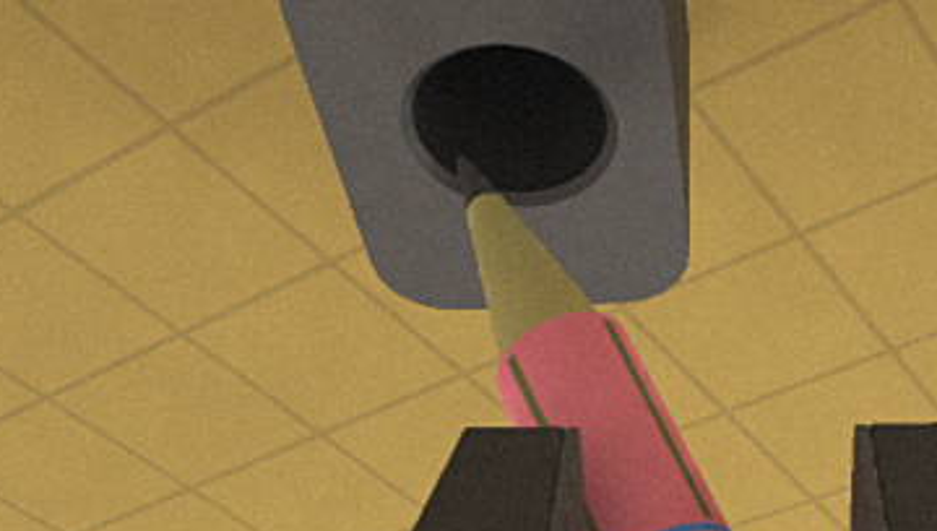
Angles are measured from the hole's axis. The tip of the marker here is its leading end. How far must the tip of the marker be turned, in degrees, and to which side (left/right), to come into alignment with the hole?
23 degrees, right
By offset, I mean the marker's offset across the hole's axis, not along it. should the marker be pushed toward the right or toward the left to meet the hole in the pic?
toward the right
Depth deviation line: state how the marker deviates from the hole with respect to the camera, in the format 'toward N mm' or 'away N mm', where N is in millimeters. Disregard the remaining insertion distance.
away 4.3 mm
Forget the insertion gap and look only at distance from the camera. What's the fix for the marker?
Move it toward the camera.
